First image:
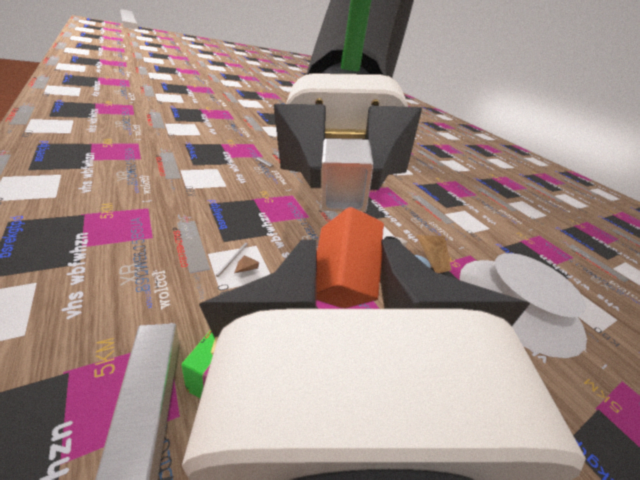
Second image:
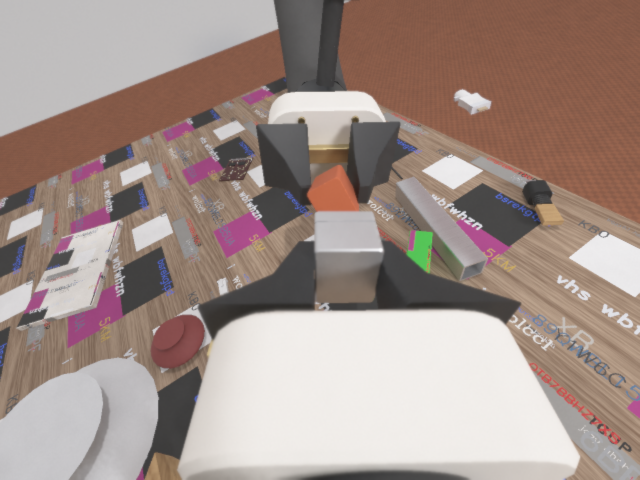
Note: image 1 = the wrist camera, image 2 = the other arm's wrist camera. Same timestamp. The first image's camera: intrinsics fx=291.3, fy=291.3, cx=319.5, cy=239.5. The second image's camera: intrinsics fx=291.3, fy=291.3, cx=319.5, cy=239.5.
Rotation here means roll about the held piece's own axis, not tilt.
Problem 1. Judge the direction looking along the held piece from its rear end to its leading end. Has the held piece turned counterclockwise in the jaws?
no
